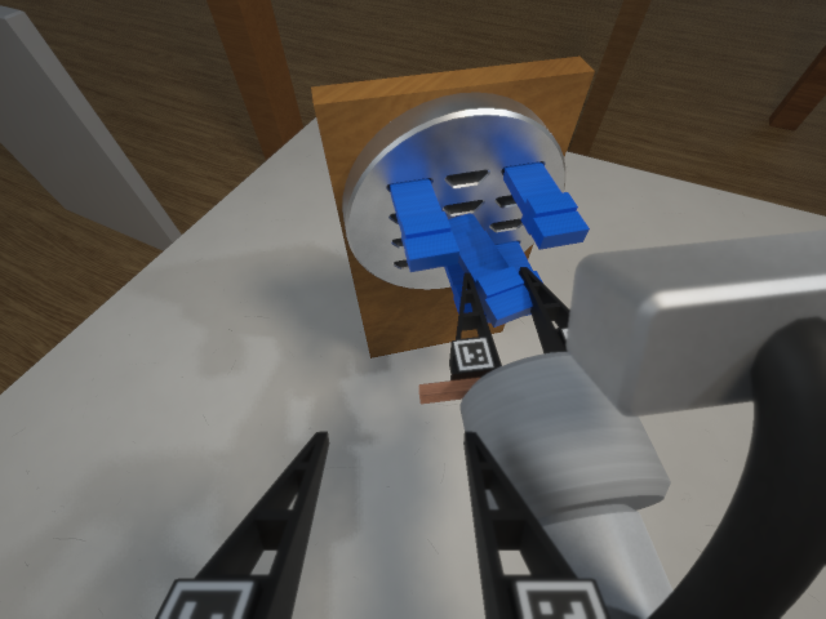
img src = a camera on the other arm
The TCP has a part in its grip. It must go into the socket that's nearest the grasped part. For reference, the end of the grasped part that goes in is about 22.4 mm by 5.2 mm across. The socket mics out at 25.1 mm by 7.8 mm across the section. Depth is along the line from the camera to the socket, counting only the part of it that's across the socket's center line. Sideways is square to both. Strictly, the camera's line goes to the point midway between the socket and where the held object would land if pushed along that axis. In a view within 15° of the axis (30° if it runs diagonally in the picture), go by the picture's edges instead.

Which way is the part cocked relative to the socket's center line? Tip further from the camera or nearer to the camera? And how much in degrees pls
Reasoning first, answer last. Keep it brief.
If it were straight, the part would be seen about 46° from end-on
It's seen about 55° from end-on
Its tail end leans 55 - 46 = 9° further from the camera, so its tip points nearer to the camera
Answer: Nearer, 9 degrees
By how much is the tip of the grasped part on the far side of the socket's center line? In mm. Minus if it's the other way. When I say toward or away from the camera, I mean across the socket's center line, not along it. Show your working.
Tip at (455, 219), socket at (463, 208)
Gap along the axis ≈ 3.6 mm
Pushed straight in, it lands at (454, 215)
Its miss has a component of 2.6 px further from the camera
Scale that way ≈ 1.14 px/mm
Offset = 2.6 / 1.14 = 2.3 mm
Answer: 2.3
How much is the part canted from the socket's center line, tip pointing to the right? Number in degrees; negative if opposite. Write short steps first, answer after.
Tip at (455, 219)
50 mm back along its center line: (494, 282)
If it were straight, that would be at (480, 281)
The difference has a component of 12.2 px to the right
At about 1.83 px/mm, that's 12.2 / 1.83 = 6.7 mm
Its tail end leans asin(6.7 / 50) = 8° that way, so its tip points to the left
Answer: -8
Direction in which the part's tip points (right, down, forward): [-0.39, -0.81, 0.44]
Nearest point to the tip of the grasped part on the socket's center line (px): (465, 212)
